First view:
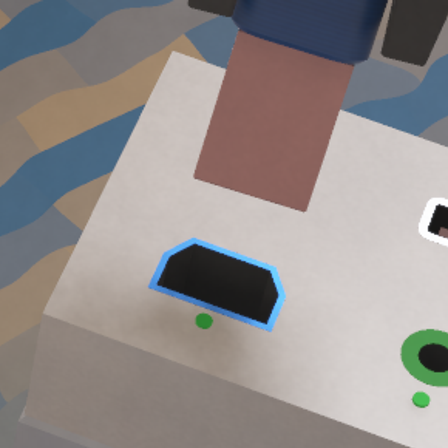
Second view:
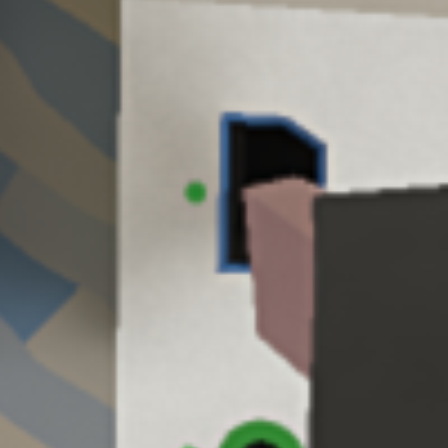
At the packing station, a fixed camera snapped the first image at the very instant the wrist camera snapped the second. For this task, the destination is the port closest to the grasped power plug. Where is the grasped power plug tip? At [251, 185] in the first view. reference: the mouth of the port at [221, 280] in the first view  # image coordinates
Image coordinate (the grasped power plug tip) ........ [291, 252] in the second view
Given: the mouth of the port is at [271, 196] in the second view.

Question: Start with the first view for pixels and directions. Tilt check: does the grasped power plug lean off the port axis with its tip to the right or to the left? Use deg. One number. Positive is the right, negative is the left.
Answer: -3.0

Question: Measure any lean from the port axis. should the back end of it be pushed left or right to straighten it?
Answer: left

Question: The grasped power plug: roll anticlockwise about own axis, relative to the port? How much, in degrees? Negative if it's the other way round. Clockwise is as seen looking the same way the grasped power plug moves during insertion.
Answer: 6.9

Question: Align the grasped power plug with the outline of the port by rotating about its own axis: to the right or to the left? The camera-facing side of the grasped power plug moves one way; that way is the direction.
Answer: Left

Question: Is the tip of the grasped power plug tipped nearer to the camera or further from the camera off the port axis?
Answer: Nearer

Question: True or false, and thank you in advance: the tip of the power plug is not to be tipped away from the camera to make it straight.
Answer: False

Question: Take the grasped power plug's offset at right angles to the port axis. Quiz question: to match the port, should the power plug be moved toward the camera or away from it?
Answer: Toward it
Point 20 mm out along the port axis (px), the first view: [252, 163]
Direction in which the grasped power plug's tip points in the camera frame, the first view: [-0.27, 0.87, 0.42]
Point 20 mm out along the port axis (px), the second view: [253, 274]
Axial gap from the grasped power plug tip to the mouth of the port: 13.9 mm
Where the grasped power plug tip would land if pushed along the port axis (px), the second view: [301, 199]
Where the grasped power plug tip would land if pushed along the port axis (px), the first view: [230, 265]
